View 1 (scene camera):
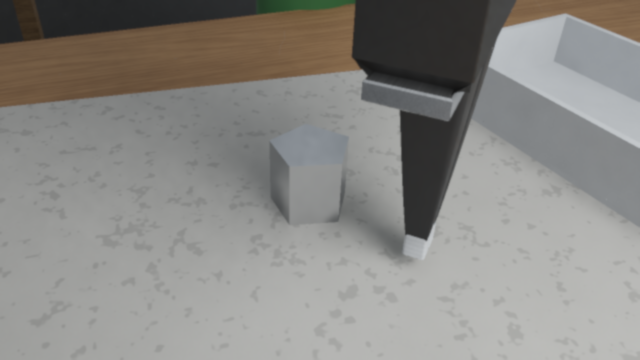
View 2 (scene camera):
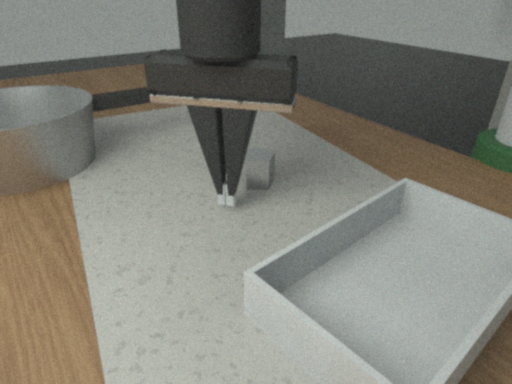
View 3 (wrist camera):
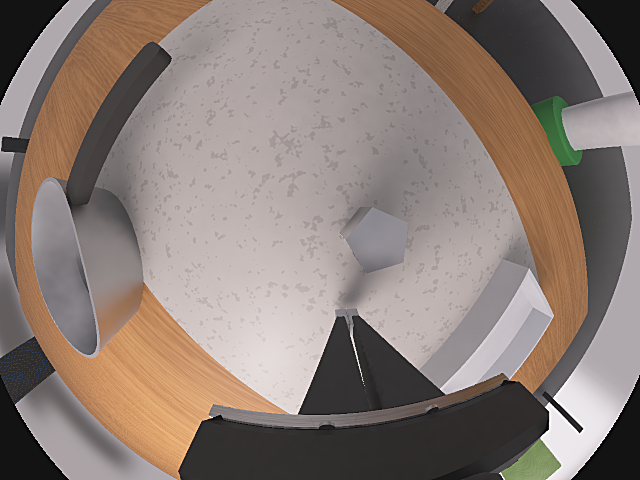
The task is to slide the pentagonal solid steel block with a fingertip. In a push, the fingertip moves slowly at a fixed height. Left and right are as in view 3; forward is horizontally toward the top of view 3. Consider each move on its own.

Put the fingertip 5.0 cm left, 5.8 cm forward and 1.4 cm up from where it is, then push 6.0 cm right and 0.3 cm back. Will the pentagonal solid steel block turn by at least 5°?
No.

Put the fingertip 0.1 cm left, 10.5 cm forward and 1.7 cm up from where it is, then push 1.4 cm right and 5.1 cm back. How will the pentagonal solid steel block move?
It slides along with almost no turn.

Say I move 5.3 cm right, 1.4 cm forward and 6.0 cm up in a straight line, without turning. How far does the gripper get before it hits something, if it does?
All the way

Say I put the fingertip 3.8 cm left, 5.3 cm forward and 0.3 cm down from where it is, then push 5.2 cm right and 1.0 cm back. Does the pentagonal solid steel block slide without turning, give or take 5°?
No.

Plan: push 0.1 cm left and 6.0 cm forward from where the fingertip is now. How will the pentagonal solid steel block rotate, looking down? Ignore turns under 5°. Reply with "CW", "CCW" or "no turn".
CW

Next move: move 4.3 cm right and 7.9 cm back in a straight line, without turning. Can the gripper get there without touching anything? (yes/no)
yes

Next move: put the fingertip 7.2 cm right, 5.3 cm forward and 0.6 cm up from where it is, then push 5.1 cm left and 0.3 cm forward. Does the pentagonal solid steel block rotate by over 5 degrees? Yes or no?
No

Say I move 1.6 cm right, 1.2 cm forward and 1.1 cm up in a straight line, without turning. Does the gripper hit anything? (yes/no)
no
